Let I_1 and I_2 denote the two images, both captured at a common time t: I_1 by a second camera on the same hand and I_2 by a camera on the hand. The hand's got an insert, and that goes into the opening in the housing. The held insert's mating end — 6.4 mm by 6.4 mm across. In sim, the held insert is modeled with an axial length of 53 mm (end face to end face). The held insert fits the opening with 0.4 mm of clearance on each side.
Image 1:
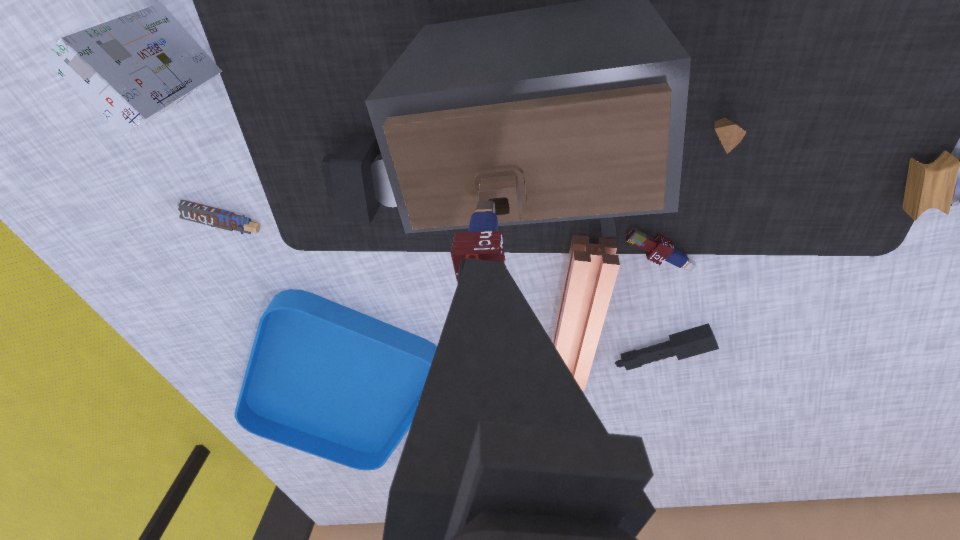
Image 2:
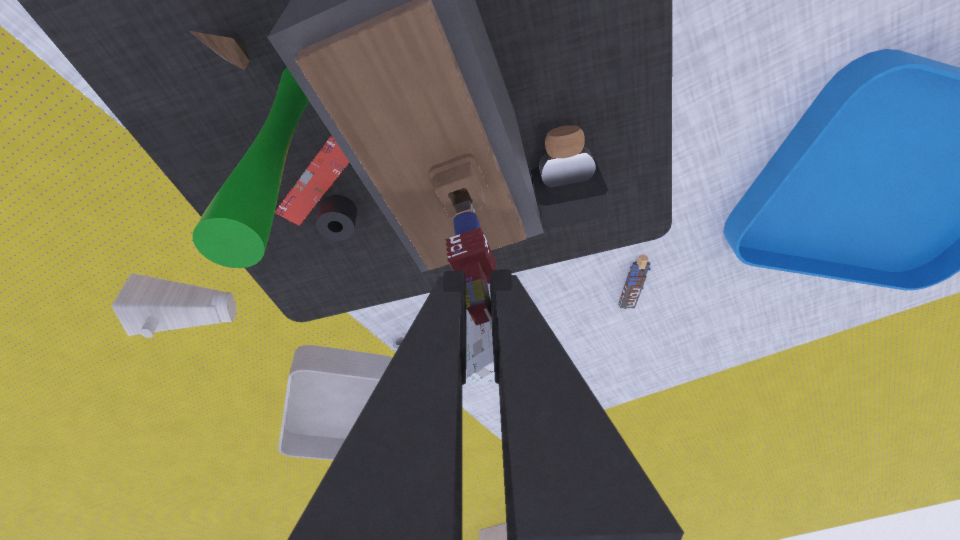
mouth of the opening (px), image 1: (499, 206)
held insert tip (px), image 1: (486, 207)
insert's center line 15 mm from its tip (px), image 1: (482, 231)
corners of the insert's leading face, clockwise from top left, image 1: (477, 201), (494, 200), (496, 214), (479, 215)
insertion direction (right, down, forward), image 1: [0.11, -0.62, 0.78]
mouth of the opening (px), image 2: (460, 198)
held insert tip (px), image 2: (464, 208)
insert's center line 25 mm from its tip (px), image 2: (471, 252)
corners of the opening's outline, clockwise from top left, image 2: (447, 194), (465, 187), (473, 202), (454, 208)
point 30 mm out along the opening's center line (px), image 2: (463, 252)
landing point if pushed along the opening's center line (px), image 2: (464, 207)
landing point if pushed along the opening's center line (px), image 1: (486, 207)

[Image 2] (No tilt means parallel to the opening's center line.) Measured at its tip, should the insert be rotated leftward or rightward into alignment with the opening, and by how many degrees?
Rightward, 3°

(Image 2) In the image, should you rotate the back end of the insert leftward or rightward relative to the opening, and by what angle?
Leftward, 3°

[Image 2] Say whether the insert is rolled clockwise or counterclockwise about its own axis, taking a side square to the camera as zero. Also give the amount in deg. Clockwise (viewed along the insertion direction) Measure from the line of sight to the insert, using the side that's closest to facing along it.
counterclockwise, 13°

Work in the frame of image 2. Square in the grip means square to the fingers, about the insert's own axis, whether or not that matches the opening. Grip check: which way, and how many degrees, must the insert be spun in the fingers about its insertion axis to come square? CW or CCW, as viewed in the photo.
CW 18°

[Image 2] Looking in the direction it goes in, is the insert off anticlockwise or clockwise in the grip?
anticlockwise

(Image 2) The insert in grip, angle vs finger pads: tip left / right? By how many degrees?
left, 5°

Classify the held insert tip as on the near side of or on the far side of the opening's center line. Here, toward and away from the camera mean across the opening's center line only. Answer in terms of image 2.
far side

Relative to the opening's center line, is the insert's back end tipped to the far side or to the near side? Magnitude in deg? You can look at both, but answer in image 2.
near side, 1°
